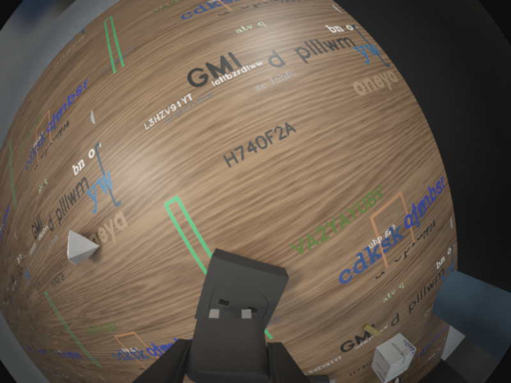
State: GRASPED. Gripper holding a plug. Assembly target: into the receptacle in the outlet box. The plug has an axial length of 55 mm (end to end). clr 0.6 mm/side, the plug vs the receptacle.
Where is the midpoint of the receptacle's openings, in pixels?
(238, 307)
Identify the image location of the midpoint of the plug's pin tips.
(230, 310)
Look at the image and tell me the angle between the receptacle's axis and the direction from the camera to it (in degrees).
36°
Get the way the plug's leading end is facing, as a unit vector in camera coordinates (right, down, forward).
[-0.05, -0.21, 0.98]
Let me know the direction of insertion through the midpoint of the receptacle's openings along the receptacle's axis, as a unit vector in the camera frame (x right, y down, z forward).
[-0.01, -0.03, 1.00]
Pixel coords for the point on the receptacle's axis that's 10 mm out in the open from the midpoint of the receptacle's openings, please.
(237, 315)
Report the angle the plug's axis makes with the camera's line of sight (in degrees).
48°
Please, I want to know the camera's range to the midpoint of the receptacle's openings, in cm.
14.7 cm
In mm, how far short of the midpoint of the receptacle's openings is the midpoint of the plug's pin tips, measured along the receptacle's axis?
7.9 mm
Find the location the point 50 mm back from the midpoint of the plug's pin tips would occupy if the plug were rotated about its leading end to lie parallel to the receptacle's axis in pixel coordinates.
(222, 365)
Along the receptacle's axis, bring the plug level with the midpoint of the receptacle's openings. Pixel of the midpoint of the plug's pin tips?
(231, 304)
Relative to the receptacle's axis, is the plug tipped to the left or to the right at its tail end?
Right
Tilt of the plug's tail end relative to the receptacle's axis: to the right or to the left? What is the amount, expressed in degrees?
Right, 3°
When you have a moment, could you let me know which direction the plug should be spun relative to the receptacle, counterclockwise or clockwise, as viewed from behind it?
Clockwise
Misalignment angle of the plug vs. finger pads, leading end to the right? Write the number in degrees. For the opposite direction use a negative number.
-2
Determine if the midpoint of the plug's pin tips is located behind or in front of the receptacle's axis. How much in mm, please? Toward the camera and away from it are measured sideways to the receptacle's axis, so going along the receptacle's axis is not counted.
In front, 1.4 mm
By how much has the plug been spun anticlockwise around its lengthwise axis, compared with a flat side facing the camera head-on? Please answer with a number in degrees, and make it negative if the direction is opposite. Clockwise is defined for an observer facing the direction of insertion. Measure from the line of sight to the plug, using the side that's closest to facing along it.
6
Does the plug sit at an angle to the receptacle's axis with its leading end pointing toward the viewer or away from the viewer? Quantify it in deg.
Toward, 10°
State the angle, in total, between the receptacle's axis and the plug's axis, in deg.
11°
